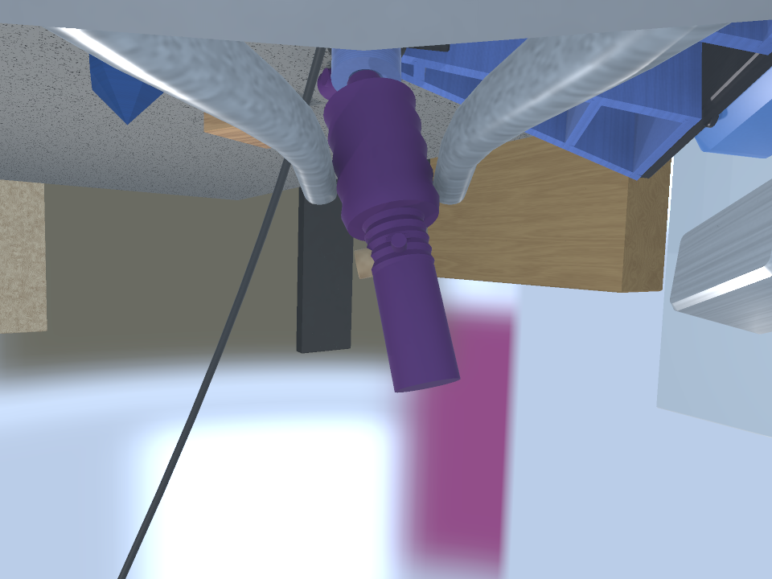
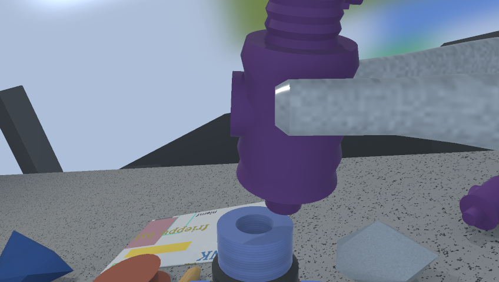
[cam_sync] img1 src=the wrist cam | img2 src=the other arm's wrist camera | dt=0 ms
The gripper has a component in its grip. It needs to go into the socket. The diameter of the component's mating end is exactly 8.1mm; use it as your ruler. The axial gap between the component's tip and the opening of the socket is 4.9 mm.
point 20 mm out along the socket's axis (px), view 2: (254,139)
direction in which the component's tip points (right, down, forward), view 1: [-0.18, -0.94, 0.29]
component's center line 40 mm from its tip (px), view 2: (303,17)
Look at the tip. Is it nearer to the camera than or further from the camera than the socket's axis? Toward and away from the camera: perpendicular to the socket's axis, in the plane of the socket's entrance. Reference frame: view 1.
nearer
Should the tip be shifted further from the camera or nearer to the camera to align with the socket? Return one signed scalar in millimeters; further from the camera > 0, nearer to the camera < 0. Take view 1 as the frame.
6
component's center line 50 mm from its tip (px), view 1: (406,283)
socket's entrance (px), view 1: (366,80)
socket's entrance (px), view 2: (254,223)
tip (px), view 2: (283,204)
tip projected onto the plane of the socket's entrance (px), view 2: (282,223)
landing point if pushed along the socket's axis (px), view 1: (364,63)
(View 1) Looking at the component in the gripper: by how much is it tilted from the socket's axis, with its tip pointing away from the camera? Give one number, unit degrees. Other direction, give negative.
4
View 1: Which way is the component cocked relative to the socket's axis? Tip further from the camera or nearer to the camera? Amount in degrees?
further, 4°
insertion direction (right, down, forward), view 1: [0.00, -0.97, 0.23]
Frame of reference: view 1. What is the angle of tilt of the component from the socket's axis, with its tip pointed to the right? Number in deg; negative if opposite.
-10
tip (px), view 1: (363,82)
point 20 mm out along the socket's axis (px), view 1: (365,154)
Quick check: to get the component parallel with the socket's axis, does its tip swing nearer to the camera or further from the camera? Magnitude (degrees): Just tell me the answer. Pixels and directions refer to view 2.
nearer, 11°
